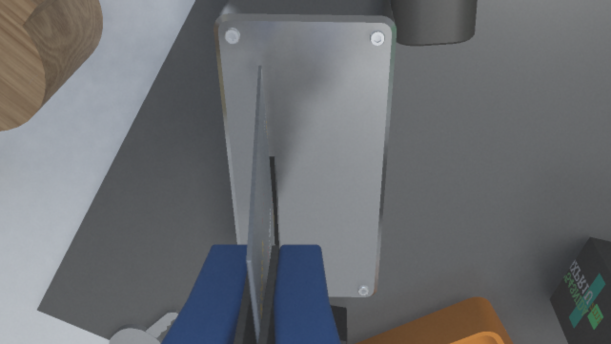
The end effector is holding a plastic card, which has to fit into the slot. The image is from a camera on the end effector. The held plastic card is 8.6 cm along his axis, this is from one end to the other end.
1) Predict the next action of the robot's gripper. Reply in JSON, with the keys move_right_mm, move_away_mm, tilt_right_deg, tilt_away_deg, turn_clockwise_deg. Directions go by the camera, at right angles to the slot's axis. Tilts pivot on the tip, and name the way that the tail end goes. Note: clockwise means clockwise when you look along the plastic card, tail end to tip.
{"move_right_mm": 6.9, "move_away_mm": 31.8, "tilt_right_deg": -5, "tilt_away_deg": -1, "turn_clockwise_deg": 1}

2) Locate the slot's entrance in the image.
[275, 227]

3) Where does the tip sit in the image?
[267, 149]

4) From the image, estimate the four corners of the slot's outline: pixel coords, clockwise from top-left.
[269, 159], [274, 159], [281, 284], [277, 284]

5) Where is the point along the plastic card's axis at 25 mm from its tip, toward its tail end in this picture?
[265, 194]

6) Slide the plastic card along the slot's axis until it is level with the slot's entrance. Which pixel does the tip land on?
[268, 143]

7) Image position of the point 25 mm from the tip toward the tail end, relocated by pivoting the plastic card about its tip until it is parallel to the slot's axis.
[258, 192]
